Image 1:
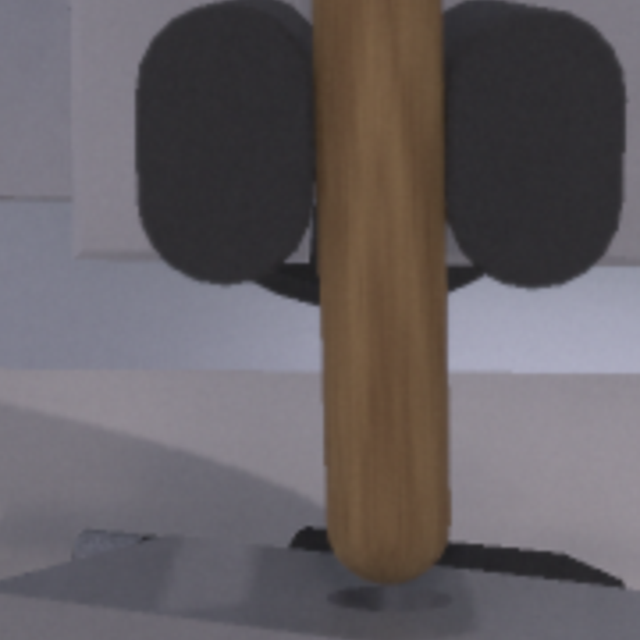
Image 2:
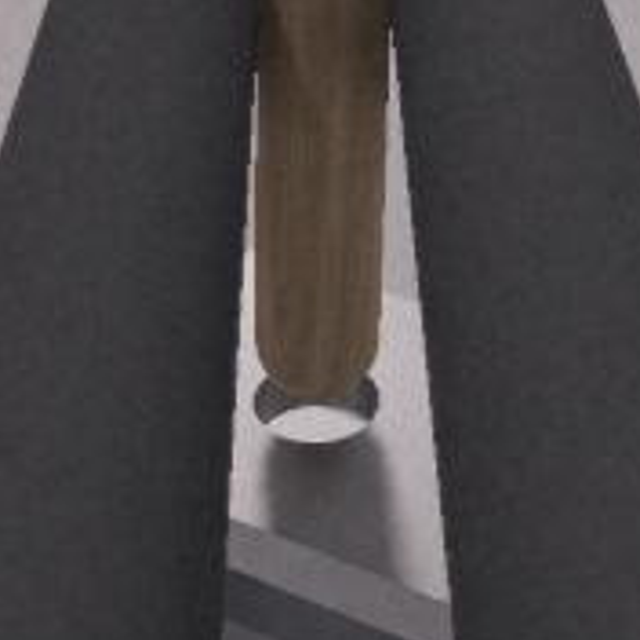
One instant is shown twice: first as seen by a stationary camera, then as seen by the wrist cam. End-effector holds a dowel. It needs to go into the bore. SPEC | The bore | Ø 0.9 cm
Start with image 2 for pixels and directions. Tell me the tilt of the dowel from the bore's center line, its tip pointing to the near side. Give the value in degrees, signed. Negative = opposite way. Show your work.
If it were straight, the dowel would be seen about 53° from end-on
It's seen about 52° from end-on
Its back end leans 53 - 52 = 1° to the near side, so its tip points to the far side
=> -1
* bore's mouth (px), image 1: (389, 598)
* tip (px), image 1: (390, 582)
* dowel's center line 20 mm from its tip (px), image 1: (383, 294)
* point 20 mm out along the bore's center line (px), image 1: (394, 311)
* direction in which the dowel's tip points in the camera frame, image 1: [0.03, 0.97, 0.25]
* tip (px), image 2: (316, 386)
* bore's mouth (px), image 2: (316, 399)
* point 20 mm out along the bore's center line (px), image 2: (310, 145)
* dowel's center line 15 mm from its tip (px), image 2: (320, 199)
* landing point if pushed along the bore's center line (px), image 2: (316, 399)
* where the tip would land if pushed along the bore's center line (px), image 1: (389, 598)
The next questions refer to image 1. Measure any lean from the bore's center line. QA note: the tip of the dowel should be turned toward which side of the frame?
Left
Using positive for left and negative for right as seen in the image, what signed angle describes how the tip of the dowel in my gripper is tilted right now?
-2°
